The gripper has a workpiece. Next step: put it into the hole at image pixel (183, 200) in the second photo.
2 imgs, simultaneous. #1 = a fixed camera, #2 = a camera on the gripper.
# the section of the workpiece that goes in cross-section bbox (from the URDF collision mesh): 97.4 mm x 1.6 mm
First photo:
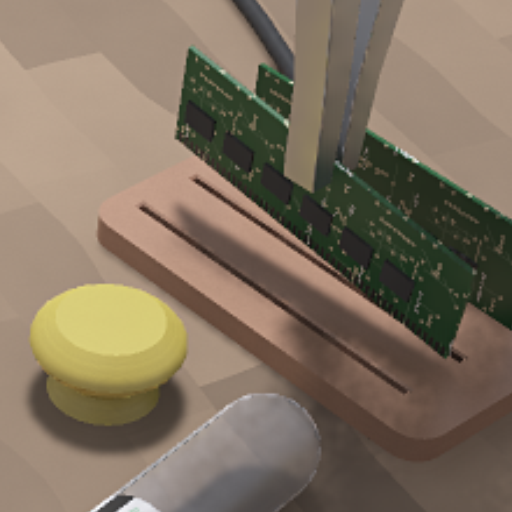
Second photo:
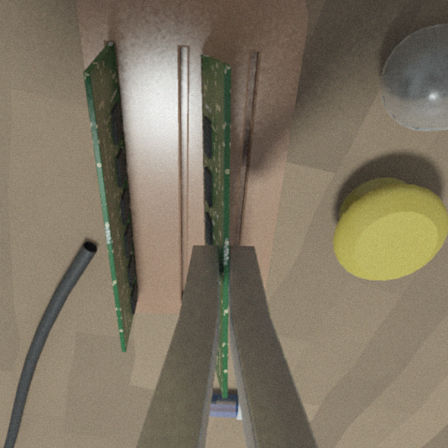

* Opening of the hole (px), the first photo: (323, 264)
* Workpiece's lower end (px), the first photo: (308, 244)
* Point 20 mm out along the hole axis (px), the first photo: (334, 202)
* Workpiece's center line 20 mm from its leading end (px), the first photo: (319, 194)
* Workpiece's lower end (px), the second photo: (206, 217)
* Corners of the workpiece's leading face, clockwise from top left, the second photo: (200, 64), (206, 64), (210, 327), (206, 328)
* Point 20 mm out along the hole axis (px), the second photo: (179, 232)
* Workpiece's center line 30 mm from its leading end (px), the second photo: (223, 259)
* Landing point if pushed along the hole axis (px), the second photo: (206, 201)
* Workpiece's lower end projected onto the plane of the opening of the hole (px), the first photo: (302, 276)
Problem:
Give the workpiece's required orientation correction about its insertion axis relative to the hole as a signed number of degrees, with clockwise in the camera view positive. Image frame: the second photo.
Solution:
2°
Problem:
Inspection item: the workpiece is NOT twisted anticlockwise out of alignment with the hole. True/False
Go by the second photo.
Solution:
False
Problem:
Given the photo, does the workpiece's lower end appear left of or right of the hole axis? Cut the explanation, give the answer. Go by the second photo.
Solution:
Right
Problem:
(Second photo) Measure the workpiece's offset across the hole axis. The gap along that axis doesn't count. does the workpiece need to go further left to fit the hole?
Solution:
yes
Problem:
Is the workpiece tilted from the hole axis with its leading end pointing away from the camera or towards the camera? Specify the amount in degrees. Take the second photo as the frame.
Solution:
Away, 10°
